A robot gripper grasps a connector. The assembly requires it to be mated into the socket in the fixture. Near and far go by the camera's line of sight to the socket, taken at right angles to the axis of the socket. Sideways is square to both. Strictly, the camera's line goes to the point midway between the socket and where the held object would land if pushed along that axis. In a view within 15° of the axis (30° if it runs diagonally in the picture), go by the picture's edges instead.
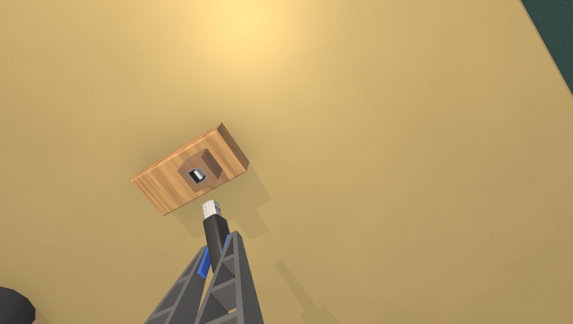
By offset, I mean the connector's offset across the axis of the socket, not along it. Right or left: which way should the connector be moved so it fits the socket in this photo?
left
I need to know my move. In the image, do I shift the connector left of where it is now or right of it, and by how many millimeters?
Left of it, 15 mm
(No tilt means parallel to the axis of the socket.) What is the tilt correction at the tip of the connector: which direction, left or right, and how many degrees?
Right, 29°
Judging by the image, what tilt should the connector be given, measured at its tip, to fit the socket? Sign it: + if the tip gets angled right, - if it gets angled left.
29°
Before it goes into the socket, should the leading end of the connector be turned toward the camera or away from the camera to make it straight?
away
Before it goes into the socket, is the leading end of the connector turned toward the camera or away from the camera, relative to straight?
toward
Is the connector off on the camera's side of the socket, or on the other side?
the other side
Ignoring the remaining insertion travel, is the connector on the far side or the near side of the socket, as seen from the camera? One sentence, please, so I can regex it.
It is on the far side.
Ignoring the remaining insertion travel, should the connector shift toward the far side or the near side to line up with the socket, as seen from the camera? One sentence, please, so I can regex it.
It should shift toward the near side.
